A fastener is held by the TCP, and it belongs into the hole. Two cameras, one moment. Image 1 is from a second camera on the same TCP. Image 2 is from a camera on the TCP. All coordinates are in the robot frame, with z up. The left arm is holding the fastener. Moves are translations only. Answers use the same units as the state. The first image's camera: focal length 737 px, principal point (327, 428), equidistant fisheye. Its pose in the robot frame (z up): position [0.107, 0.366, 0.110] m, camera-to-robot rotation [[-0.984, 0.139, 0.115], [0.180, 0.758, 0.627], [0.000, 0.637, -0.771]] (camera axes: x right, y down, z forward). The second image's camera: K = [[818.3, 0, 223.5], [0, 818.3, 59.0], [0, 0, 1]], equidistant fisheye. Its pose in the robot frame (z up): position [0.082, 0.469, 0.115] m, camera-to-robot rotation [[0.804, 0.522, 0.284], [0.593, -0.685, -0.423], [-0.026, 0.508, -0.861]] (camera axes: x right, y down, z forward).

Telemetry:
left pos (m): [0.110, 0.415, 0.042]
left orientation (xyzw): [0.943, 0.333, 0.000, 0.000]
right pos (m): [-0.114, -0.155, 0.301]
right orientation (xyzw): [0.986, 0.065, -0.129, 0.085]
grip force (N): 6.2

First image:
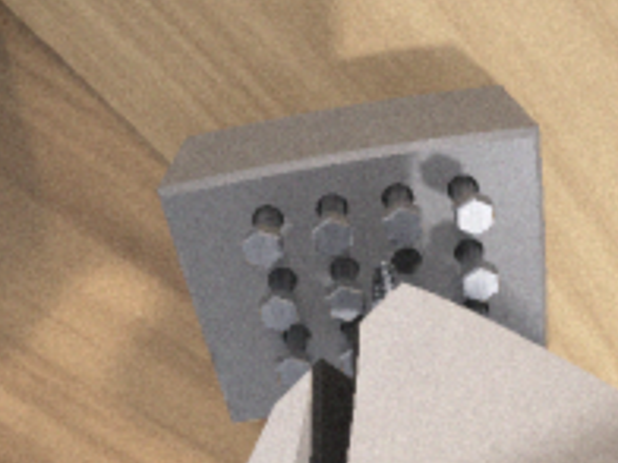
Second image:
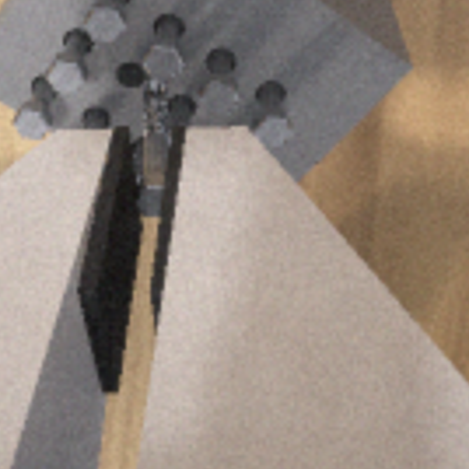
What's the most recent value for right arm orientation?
[0.986, 0.065, -0.129, 0.085]

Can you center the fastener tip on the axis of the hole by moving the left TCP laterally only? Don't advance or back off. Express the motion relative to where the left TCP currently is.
[-0.003, -0.001, 0.000]
